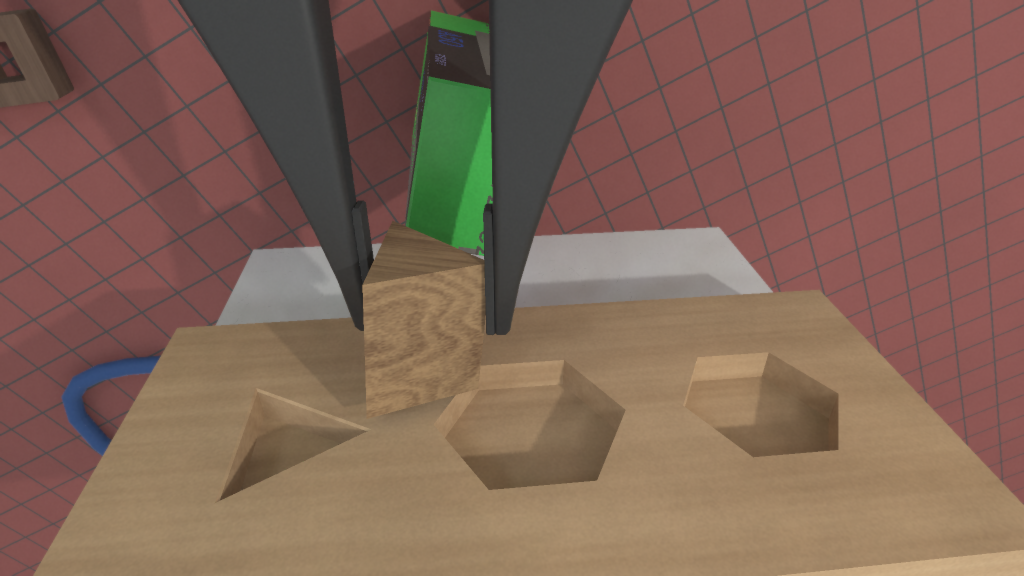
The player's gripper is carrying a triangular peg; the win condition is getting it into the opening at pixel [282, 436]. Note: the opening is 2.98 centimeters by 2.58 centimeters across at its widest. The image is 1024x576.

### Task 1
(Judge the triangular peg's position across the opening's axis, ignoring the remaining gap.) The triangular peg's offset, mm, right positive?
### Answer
28.6 mm

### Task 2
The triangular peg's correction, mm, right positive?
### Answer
-28.6 mm

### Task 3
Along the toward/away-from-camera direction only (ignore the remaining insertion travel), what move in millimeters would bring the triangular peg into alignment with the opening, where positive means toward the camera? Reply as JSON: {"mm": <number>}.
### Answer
{"mm": 4.0}

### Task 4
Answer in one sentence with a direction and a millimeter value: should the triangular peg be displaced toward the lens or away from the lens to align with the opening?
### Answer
It should be displaced 4.0 mm toward the lens.

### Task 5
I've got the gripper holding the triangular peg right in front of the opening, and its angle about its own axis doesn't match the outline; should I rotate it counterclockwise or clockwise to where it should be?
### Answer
Rotate it 9° counterclockwise.

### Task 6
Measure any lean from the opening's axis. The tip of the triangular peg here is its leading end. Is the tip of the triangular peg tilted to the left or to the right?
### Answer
The tip is tilted to the left.

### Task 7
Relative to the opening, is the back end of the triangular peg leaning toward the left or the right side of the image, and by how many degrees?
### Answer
Toward the right side, 6 degrees

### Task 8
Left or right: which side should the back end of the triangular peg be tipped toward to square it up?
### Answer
Left
